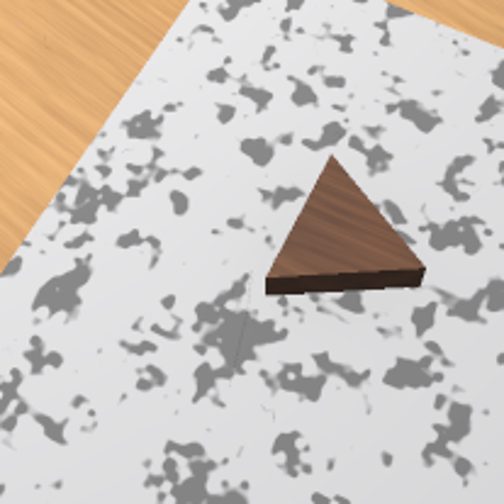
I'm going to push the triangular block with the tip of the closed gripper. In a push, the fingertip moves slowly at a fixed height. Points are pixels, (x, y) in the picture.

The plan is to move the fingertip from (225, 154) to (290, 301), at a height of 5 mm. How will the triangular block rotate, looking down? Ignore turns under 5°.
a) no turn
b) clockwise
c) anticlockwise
c
